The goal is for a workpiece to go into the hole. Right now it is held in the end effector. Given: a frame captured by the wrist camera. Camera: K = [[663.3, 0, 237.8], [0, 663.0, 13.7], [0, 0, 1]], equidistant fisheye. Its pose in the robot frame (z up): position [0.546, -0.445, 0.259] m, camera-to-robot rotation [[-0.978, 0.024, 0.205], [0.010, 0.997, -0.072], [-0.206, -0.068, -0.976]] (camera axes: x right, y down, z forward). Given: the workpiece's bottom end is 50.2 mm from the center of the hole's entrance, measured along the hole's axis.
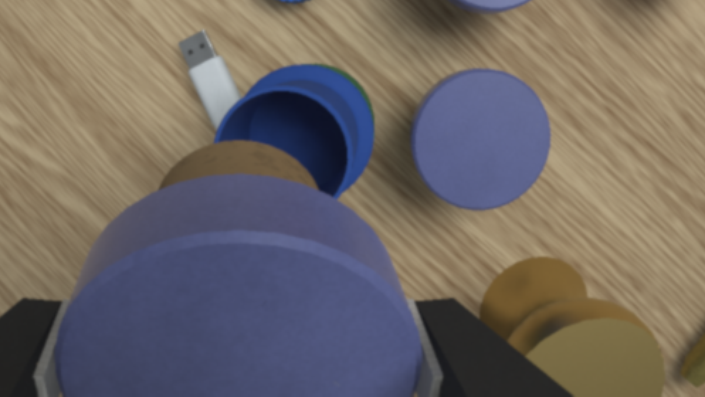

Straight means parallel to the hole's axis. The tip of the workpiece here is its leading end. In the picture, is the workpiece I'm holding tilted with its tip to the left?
Yes

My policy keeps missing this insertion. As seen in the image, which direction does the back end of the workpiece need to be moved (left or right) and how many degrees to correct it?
Left, 11 degrees

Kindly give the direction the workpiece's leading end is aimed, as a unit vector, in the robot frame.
[0.20, -0.27, -0.94]
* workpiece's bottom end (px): (238, 218)

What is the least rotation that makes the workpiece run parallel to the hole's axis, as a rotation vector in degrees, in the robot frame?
[16, 11, 0]

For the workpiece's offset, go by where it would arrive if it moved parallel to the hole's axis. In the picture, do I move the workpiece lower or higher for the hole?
Move it higher in the picture.

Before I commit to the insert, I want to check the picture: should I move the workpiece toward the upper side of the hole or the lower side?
Move it toward the upper side in the picture.
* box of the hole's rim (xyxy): [217, 90, 347, 219]
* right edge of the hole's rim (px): (347, 157)

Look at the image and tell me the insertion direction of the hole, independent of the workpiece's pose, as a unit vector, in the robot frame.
[0.00, 0.00, -1.00]
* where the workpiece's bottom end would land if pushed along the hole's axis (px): (278, 172)

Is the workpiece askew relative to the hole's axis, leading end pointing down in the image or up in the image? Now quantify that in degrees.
up, 16°

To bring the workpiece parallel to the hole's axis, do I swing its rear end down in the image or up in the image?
up
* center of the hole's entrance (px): (281, 156)
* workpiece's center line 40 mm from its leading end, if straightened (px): (172, 289)

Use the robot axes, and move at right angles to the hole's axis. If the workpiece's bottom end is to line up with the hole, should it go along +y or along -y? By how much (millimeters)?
-y, 4.3 mm
